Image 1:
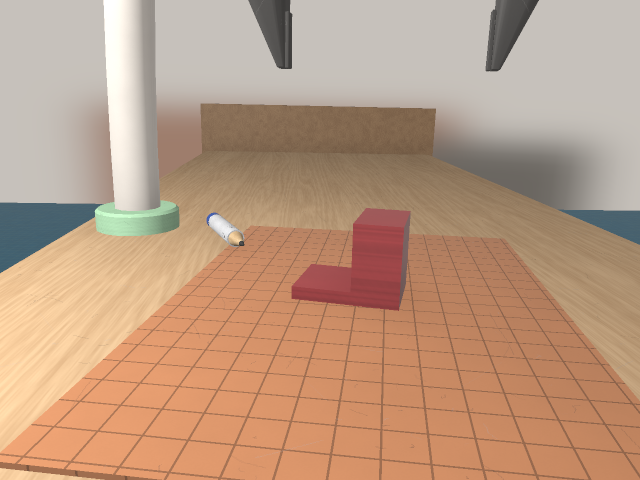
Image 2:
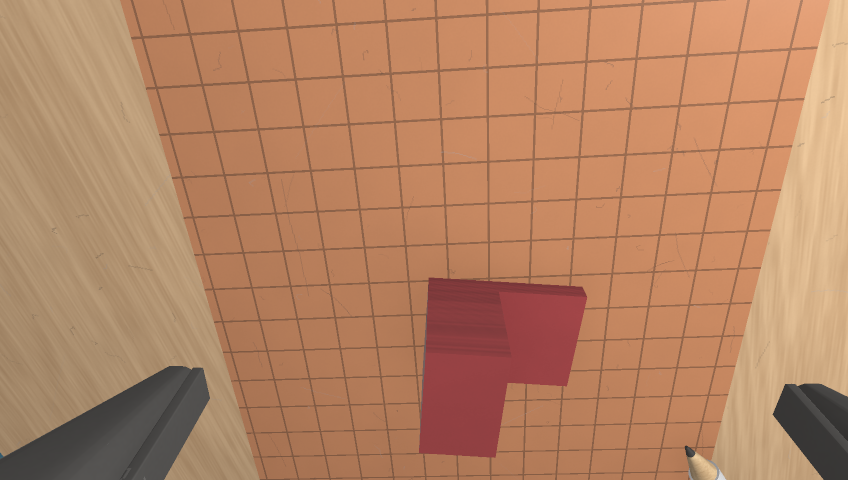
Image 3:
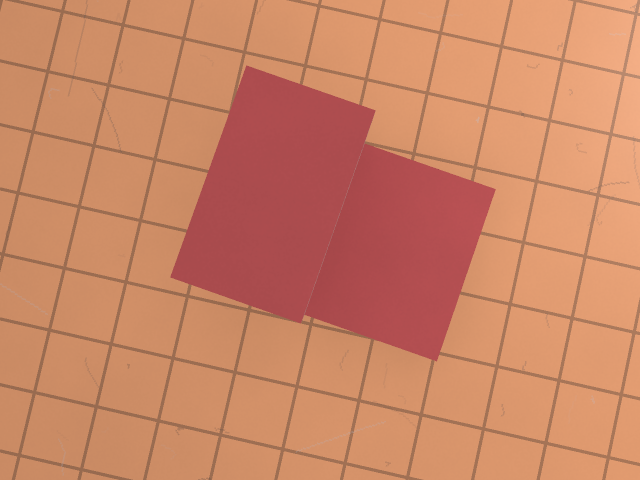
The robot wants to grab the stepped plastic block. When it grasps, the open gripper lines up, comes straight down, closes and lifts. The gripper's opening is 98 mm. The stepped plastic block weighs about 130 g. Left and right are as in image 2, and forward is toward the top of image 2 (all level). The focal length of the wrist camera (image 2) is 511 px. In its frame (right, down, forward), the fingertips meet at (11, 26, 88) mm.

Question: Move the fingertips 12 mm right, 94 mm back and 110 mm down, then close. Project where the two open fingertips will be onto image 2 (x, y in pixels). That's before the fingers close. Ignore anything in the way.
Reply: (372, 377) and (592, 383)

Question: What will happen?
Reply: It's held firmly, and lifts cleanly.

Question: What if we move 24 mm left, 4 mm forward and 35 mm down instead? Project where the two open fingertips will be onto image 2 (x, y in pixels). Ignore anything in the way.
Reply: (162, 262) and (584, 271)
